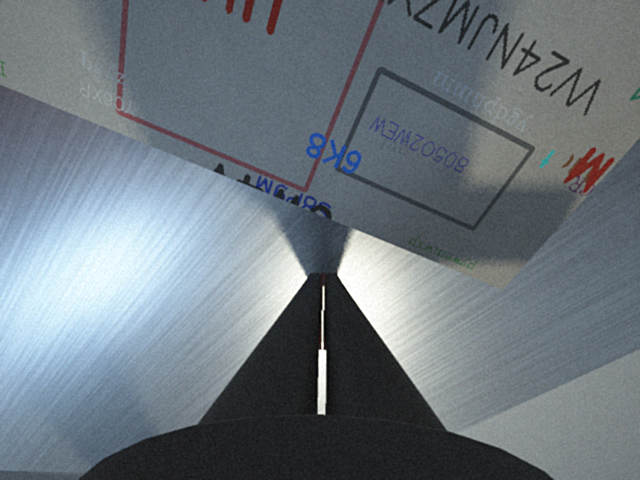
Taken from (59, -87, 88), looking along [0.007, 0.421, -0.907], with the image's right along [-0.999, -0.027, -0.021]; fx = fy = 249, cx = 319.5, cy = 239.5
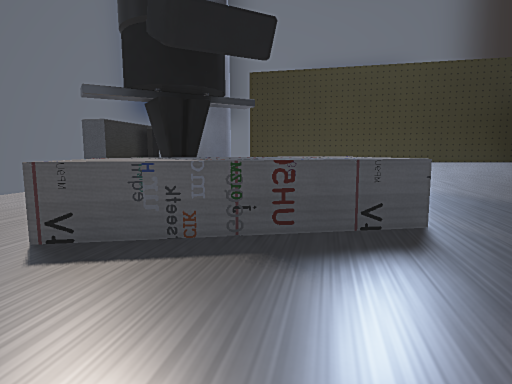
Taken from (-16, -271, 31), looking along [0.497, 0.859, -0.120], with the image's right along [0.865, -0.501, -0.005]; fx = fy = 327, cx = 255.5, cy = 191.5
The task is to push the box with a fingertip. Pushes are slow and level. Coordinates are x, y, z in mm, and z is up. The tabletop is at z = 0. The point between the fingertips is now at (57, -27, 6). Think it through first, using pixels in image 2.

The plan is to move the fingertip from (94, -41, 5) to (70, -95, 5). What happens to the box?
Center of mass: (235, 185)
Path: (231, 186) to (233, 196)
The line of the push goes through the center of mass.
That leaves almost no lever to turn it.
Answer: It slides along with almost no turn.
